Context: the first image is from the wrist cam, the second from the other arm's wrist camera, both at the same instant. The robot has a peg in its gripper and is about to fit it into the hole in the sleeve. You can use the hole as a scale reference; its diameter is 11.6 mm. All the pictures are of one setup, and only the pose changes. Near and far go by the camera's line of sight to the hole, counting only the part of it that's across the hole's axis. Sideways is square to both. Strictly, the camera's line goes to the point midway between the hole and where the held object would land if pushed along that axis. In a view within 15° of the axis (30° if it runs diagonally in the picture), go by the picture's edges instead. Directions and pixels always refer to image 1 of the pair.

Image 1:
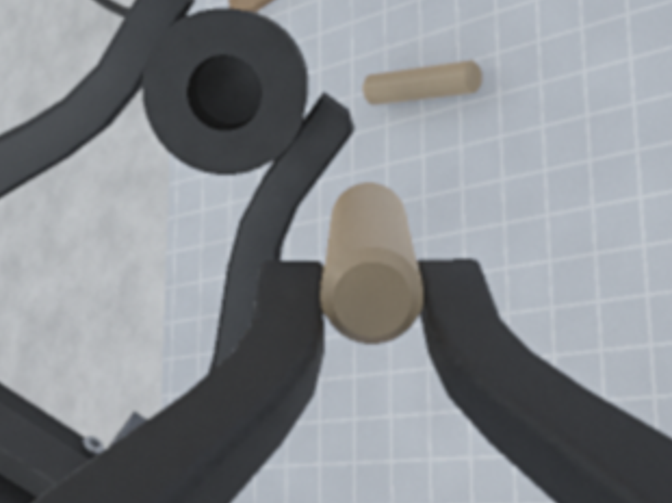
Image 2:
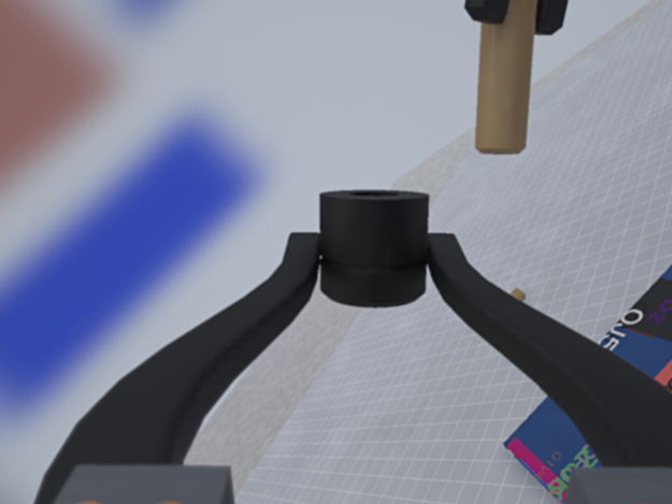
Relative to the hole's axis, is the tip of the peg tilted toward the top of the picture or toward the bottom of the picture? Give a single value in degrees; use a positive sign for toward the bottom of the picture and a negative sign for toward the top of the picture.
-1.3
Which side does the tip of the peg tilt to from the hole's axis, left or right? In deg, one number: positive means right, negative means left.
+1.7
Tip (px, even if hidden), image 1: (368, 217)
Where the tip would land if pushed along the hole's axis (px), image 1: (366, 207)

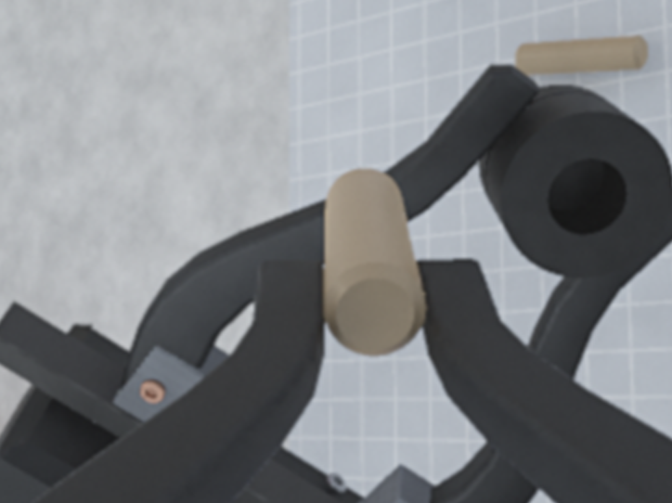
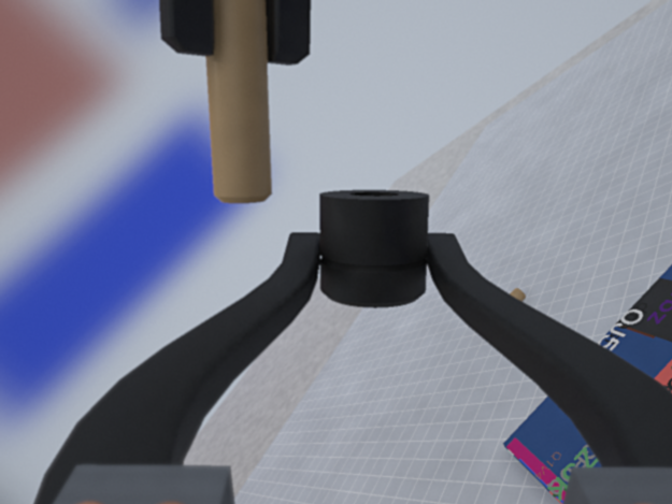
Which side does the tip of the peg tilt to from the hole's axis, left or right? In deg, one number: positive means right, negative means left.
+0.7
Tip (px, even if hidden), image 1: (363, 202)
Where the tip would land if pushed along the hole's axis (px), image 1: (363, 201)
